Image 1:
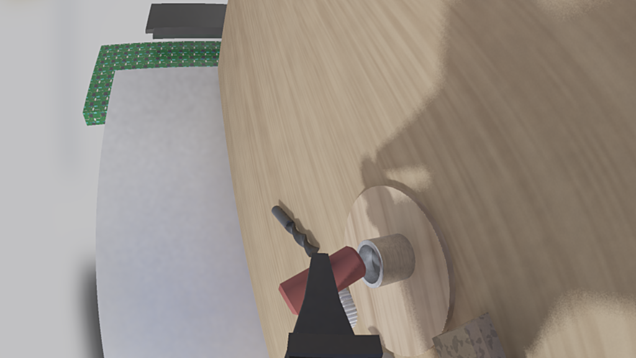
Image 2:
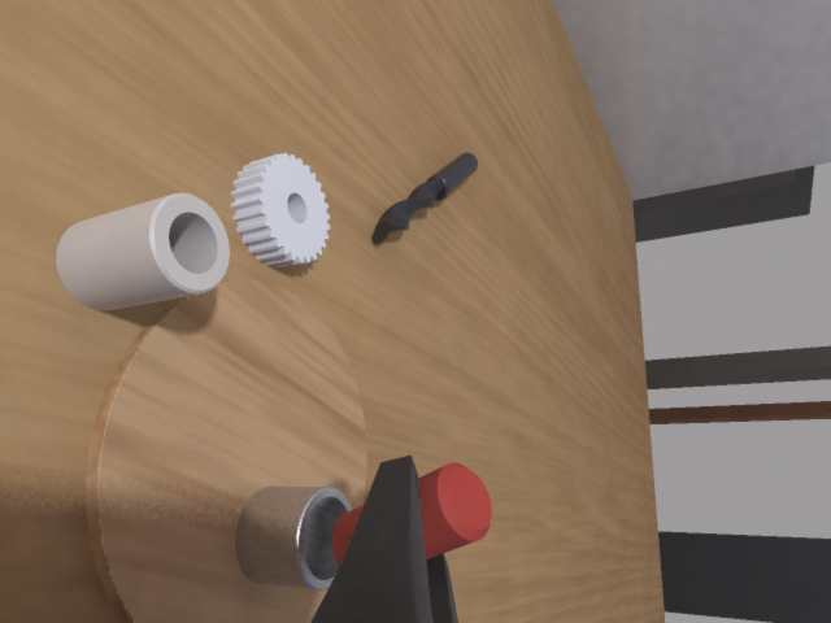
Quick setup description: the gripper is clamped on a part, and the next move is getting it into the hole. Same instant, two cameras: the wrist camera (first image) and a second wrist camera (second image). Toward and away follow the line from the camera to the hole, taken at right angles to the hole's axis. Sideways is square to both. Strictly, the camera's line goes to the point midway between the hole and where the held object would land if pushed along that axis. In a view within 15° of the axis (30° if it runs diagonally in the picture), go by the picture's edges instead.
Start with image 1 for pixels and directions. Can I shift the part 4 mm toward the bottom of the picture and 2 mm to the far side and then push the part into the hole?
Not yet. Tilt the part's back end 19° toward the top of the picture and 15° to the near side, pivoting on its tip. Then make that move, and slide it straight in.
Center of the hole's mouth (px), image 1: (368, 264)
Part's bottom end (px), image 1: (358, 259)
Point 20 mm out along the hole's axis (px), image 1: (334, 271)
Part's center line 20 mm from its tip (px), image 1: (325, 279)
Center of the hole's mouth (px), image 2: (328, 537)
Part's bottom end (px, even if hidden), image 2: (353, 547)
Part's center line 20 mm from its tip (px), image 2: (404, 526)
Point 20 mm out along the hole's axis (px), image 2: (391, 541)
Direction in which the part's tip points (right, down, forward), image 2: [-0.69, 0.48, 0.54]
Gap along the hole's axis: 6 mm
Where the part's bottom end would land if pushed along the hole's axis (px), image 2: (335, 546)
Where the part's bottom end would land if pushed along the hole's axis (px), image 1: (368, 256)
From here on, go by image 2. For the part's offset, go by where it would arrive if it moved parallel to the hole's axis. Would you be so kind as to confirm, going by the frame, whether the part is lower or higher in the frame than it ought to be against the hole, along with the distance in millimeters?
Lower, 2 mm
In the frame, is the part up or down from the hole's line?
It's down from the line in the frame.
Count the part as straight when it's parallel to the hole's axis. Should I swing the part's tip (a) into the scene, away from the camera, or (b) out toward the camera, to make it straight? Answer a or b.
b
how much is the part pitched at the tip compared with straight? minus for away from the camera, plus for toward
-17°
